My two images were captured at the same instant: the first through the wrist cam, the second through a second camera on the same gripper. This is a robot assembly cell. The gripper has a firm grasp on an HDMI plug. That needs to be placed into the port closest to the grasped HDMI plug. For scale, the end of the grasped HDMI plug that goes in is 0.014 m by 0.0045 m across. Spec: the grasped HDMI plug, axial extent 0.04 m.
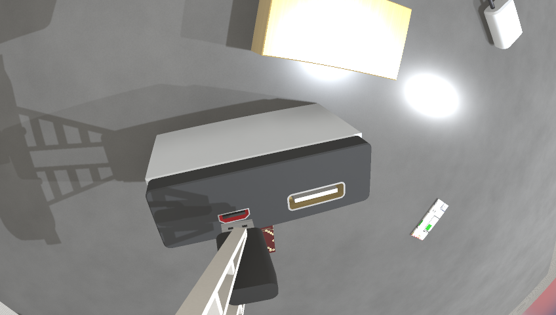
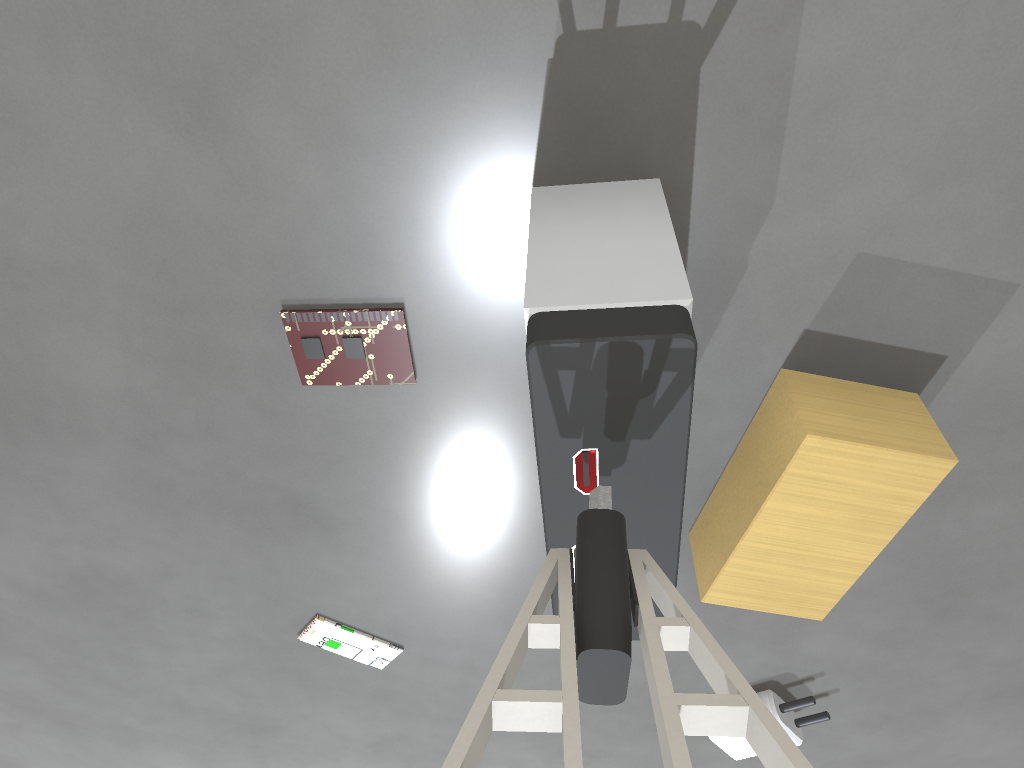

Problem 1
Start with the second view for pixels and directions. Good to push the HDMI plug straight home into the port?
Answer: Not yet. Twist the HDMI plug 3.8° anticlockwise, as seen from its rear end. Shift the HDMI plug 2.5 mm to the left. Then guide it straight in.
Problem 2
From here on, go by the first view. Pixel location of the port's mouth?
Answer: [234, 216]
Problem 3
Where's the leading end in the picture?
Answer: [236, 225]
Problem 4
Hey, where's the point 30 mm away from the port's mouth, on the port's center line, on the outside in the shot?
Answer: [245, 258]
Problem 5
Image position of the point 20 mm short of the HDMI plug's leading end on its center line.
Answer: [243, 255]
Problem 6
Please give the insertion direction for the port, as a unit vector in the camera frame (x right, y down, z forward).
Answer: [-0.27, -0.41, 0.87]
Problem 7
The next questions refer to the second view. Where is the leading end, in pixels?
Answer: [599, 507]
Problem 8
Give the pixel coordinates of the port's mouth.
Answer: [586, 472]
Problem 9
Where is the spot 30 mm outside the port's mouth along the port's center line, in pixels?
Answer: [590, 581]
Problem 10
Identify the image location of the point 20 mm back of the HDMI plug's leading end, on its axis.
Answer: [600, 582]
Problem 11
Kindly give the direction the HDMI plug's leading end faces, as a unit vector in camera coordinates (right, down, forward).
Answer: [0.08, -0.61, 0.79]
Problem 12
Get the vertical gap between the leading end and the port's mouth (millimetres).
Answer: 10.6
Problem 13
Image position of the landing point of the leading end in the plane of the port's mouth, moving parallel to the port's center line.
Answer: [597, 472]
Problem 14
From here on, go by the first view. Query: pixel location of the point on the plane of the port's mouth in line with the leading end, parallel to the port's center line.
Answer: [233, 212]
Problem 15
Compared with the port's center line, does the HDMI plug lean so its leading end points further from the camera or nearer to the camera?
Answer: nearer
